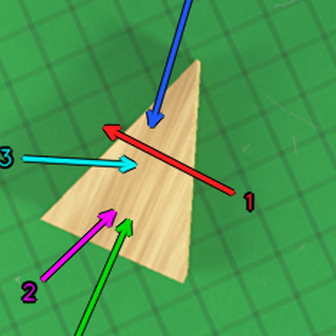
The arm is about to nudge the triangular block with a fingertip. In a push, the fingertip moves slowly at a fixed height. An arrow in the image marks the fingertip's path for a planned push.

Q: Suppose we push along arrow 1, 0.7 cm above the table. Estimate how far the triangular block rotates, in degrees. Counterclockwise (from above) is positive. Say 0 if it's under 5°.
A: 44
